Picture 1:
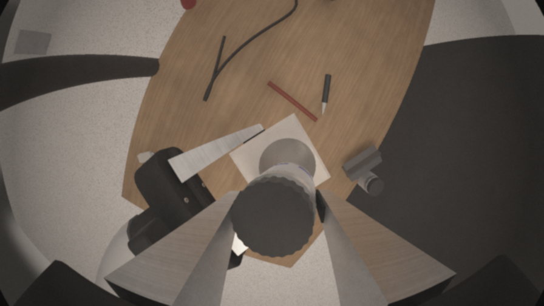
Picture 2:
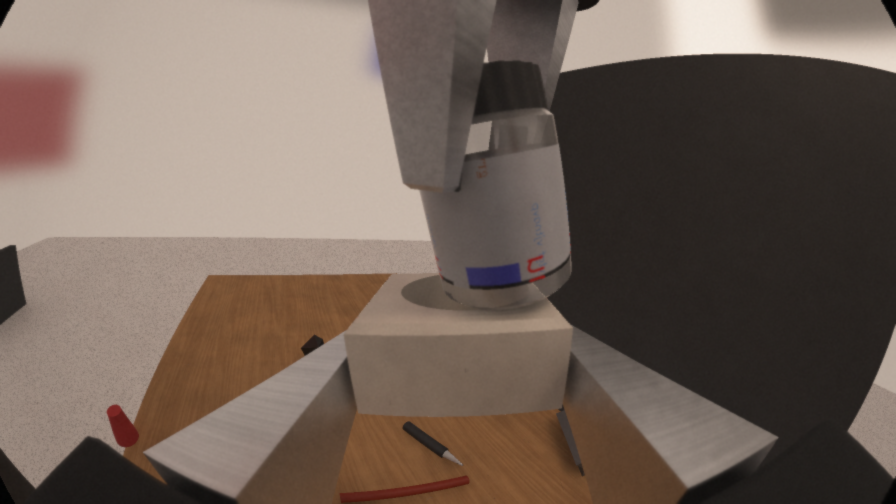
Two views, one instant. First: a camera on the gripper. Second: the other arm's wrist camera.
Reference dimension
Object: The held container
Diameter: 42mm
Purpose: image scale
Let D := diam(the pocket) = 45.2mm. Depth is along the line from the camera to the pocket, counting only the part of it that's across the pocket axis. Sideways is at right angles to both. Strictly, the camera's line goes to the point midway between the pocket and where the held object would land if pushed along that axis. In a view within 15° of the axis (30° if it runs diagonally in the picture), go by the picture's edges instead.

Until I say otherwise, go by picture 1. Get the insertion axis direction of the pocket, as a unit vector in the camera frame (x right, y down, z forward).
[-0.03, -0.13, 0.99]
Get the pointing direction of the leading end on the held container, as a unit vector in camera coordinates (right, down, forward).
[0.21, -0.07, 0.98]
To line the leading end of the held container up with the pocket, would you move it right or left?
Right
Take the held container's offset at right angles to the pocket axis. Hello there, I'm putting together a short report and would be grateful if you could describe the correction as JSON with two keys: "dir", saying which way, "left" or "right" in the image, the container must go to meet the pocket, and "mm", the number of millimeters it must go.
{"dir": "right", "mm": 6.7}
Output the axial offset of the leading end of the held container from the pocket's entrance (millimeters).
5.3 mm
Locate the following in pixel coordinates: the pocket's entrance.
(287, 167)
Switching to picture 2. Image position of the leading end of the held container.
(507, 278)
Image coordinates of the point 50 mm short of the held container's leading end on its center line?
(479, 120)
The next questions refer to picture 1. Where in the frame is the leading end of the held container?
(287, 188)
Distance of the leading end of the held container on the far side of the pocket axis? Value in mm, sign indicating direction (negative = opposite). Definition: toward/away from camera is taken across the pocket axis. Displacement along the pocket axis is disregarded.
14.5
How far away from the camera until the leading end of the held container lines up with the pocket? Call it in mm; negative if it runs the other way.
-14.5
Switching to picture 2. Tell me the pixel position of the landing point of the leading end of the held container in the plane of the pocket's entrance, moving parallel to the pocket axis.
(506, 293)
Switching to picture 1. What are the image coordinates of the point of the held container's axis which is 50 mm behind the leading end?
(275, 213)
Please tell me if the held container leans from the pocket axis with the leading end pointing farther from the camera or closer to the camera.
Farther
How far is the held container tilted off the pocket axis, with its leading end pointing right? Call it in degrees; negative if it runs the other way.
11
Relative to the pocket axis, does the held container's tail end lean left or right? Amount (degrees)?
Left, 11°
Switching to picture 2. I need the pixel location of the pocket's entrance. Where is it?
(465, 287)
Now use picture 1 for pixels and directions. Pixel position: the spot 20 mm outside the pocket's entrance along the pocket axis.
(291, 173)
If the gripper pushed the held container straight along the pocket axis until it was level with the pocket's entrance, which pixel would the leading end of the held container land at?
(287, 186)
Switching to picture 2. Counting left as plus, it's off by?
-14.2 mm
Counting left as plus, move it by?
14.2 mm
